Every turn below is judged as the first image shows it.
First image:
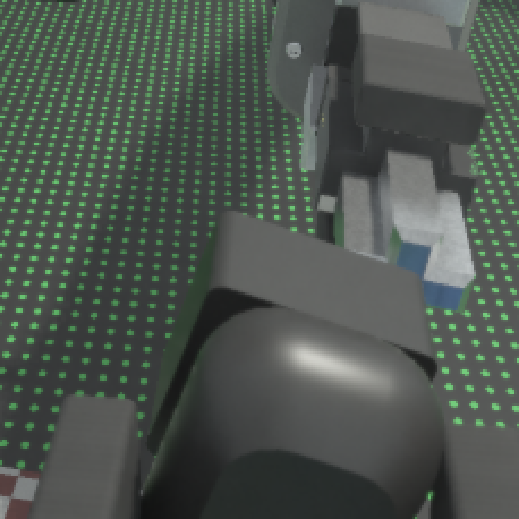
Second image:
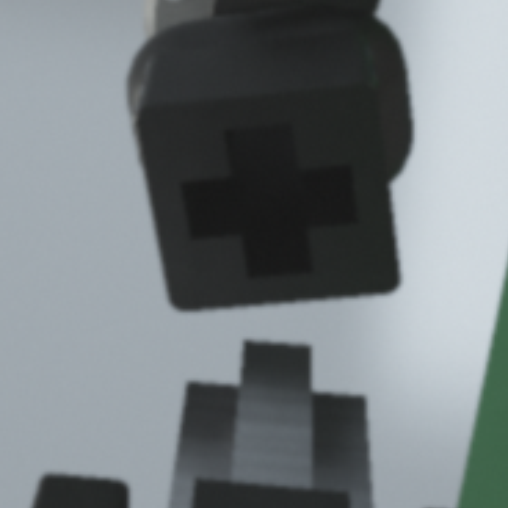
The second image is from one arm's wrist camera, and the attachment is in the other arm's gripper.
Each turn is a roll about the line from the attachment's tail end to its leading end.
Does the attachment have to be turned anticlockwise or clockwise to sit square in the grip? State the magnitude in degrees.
19 degrees anticlockwise
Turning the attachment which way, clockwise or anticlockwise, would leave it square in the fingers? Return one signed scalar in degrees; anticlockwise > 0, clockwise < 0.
19
